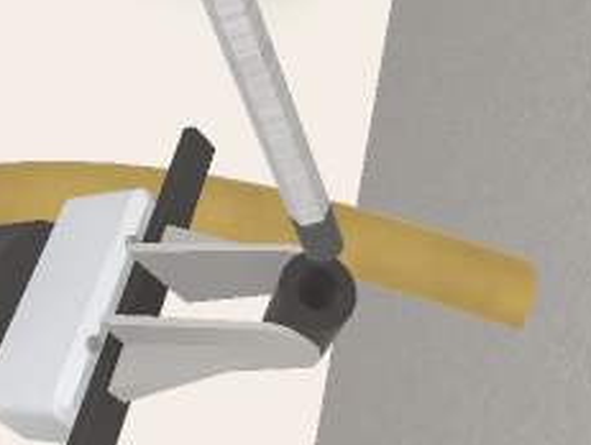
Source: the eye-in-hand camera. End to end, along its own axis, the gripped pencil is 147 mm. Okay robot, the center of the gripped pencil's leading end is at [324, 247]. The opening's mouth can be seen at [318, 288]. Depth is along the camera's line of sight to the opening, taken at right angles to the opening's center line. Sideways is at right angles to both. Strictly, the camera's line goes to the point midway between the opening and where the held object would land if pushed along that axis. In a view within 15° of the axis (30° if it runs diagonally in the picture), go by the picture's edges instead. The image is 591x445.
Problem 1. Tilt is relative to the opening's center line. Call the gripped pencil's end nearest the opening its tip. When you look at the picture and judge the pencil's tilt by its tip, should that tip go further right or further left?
The tip should go further left.

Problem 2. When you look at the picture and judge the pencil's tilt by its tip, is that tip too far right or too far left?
The tip is too far right.

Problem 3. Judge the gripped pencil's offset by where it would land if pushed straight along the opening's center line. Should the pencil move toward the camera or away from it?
toward

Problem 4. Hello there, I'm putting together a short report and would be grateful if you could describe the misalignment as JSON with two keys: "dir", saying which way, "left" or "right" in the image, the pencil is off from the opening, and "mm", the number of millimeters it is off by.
{"dir": "left", "mm": 3.3}

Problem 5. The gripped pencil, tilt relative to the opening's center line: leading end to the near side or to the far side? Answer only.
Near side

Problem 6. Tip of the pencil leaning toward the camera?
Yes

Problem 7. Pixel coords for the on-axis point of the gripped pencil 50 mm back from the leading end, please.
[269, 104]

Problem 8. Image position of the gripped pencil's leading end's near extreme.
[316, 260]

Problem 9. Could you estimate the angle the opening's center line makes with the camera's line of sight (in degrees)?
21°

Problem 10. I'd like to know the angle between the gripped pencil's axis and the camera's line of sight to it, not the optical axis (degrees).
39°

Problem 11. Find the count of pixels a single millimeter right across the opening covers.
4.1

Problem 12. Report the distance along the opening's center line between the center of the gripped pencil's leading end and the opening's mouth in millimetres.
13.1 mm

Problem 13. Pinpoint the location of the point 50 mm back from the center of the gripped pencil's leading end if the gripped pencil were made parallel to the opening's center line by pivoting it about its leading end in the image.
[368, 159]

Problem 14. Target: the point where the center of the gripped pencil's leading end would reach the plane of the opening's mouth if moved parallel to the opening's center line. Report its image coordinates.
[315, 265]
